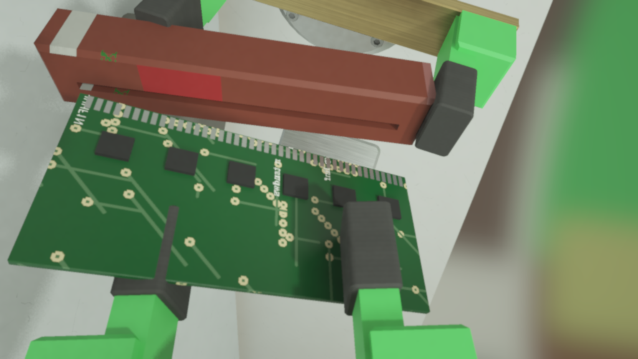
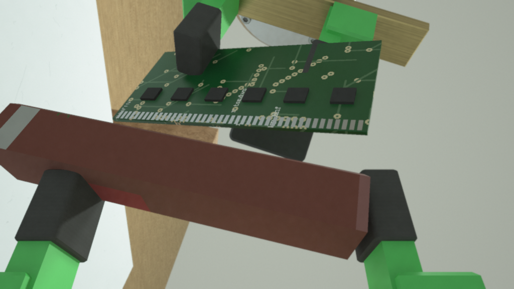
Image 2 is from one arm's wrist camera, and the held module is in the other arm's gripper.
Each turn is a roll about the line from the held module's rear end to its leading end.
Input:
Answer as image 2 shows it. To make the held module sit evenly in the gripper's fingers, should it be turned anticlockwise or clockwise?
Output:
clockwise
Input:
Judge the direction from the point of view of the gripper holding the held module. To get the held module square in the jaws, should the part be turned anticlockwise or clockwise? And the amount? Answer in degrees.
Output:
anticlockwise, 24 deg
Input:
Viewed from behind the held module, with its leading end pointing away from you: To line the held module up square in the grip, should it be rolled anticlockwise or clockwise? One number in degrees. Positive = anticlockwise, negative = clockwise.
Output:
+24
